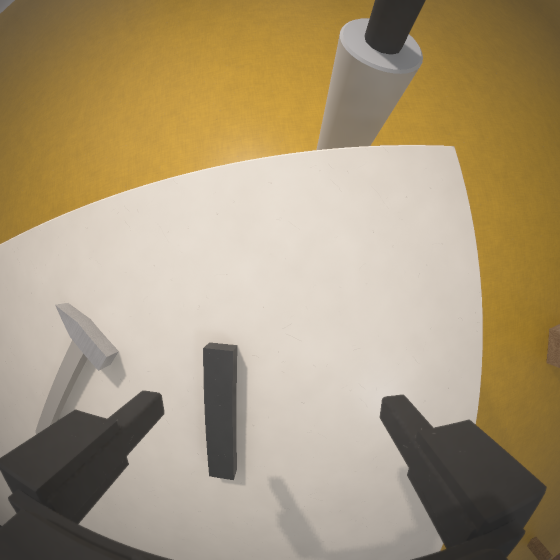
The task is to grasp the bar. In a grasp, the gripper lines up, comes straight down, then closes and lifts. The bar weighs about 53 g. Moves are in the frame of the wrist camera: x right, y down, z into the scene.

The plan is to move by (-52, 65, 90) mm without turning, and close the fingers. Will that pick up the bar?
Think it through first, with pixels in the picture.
Open fingertips: (158, 419) and (272, 430)
Their height above the table: 22 mm
Way in: clear.
Between the pads: nothing. They close 4 mm short of it.
Answer: No.

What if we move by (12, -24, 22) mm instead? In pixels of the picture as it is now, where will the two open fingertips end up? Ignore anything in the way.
(197, 347) and (389, 345)

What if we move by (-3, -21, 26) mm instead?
(174, 348) and (360, 350)

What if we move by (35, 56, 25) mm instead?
(245, 466) and (405, 457)

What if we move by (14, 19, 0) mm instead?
(196, 438) and (400, 435)

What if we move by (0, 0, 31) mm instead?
(184, 381) and (361, 383)

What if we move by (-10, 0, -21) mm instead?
(126, 417) and (372, 430)

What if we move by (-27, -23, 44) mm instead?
(151, 337) and (313, 341)

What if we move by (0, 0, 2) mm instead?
(166, 401) and (378, 405)
